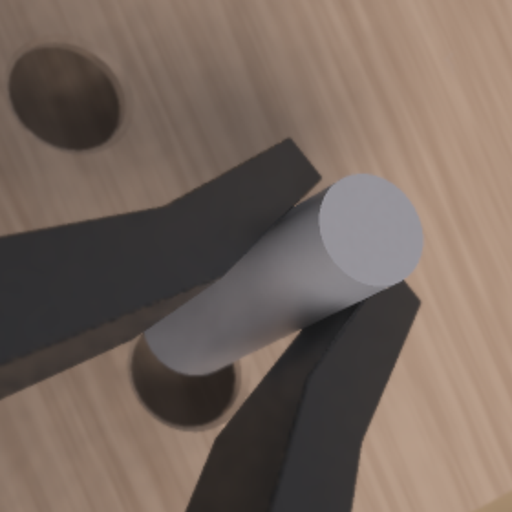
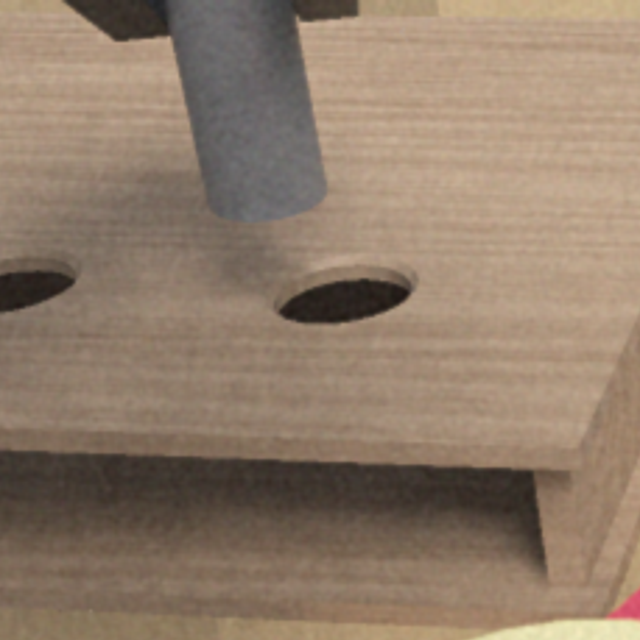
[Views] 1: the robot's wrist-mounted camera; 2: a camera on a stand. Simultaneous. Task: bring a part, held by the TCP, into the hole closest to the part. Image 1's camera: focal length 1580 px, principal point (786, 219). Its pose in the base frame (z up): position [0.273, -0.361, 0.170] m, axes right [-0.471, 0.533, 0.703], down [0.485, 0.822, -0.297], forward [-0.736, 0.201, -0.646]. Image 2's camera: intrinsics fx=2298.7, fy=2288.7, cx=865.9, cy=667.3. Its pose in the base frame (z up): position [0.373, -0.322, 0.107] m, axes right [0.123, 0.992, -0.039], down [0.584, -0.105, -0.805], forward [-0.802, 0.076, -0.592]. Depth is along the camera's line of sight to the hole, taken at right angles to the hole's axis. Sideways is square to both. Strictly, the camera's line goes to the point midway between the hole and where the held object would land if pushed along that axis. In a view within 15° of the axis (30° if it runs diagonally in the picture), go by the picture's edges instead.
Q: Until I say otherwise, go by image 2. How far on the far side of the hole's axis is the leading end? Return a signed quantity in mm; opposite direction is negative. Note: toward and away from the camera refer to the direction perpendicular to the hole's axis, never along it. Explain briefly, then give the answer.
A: Image 2: leading end at (268, 196), hole at (341, 288)
Image 1: leading end at (192, 325), hole at (190, 368)
Let g be the gap along the axis, d the offset away from image 2's camera, and s the offset to the right in image 2
s ≈ -4.5 mm
In image 2 it looks 8.4 mm out along the axis: 0.9 g + 0.43 d + 0.01 s = 8.4
In image 1 it looks 2.1 mm out along the axis: 0.48 g + 0.84 d + 0.26 s = 2.1
Solving: g = 10.3 mm, d = -2.0 mm
Final answer: -2.0
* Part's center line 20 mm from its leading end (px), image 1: (296, 270)
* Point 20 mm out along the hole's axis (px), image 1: (287, 319)
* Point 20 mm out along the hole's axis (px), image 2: (298, 67)
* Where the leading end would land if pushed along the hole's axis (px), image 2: (291, 307)
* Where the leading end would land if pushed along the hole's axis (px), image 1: (145, 351)
